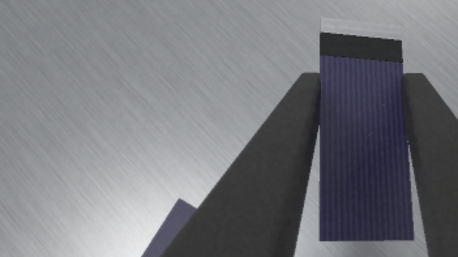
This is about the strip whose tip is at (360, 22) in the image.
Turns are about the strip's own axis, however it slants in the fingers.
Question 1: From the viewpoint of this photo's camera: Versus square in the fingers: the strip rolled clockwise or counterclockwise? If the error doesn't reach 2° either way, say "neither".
Clockwise

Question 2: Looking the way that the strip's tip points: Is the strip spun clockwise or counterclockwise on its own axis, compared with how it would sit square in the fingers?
Clockwise

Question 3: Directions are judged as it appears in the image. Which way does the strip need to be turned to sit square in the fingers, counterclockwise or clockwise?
Counterclockwise

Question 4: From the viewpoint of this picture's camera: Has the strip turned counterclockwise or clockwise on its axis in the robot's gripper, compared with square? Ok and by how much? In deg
Clockwise, 18°
